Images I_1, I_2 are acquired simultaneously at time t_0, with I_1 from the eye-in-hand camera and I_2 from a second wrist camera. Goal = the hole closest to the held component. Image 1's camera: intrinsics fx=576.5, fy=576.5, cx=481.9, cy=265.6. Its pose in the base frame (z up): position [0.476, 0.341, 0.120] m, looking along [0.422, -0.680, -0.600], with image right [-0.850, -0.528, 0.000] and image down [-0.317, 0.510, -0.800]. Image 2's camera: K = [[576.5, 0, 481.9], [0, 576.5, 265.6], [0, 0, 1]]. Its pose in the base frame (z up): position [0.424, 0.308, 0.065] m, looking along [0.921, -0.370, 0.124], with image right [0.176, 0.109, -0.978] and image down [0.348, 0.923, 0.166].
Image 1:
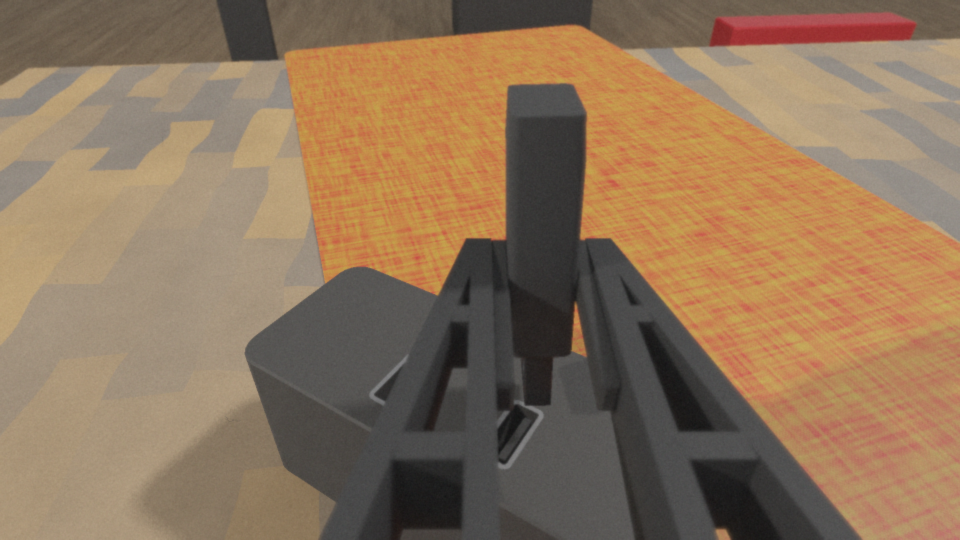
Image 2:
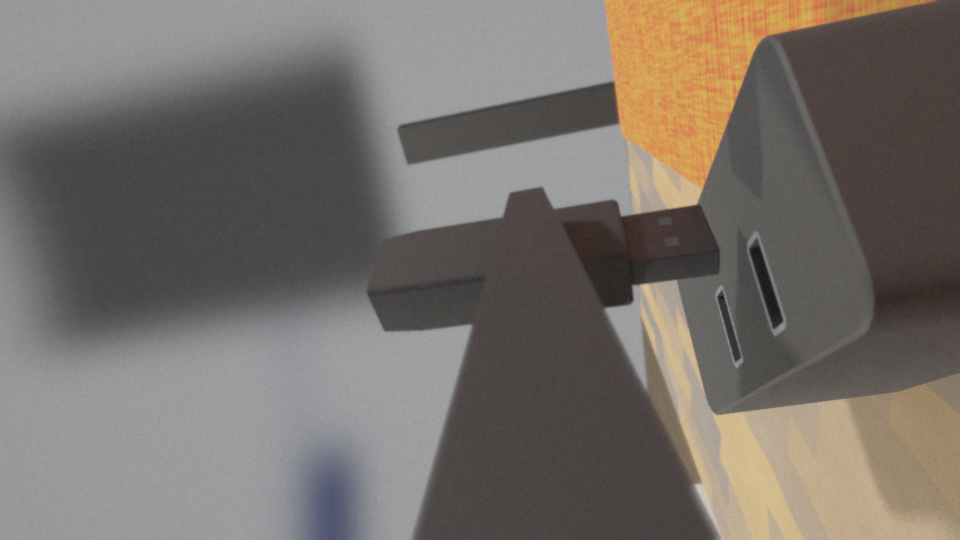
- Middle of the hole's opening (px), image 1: (510, 432)
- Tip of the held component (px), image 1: (534, 381)
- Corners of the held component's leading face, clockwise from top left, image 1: (520, 359), (544, 358), (551, 406), (524, 407)
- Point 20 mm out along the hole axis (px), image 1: (514, 351)
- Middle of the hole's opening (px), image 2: (765, 283)
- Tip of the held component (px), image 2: (709, 237)
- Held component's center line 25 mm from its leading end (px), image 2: (539, 262)
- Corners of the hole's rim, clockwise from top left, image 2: (757, 235), (784, 321), (773, 330), (748, 249)
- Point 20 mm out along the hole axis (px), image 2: (620, 305)
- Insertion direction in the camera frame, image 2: [0.98, -0.17, -0.12]
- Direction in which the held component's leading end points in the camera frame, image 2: [0.97, -0.14, -0.20]
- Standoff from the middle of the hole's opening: 5.6 mm
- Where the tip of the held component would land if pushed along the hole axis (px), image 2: (749, 231)
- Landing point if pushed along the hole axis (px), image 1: (533, 402)

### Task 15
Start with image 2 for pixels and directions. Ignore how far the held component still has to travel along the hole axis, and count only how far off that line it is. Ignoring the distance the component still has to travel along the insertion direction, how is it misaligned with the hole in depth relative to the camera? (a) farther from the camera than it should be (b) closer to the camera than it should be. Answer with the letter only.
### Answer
a

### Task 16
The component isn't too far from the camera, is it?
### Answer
Yes, it is.

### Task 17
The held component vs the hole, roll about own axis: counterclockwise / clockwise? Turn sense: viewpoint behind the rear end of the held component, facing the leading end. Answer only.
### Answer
Counterclockwise

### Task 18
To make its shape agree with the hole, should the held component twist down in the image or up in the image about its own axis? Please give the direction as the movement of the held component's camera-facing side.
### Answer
Down

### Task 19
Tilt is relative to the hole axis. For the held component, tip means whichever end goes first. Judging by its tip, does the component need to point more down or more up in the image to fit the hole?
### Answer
up

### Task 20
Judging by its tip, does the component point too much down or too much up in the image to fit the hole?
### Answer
down

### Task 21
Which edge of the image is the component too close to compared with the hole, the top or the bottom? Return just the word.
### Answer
top

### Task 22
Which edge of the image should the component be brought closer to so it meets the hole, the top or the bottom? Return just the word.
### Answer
bottom

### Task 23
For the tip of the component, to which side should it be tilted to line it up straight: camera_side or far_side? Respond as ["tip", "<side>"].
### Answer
["tip", "far_side"]

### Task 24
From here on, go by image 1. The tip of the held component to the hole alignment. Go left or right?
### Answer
Left
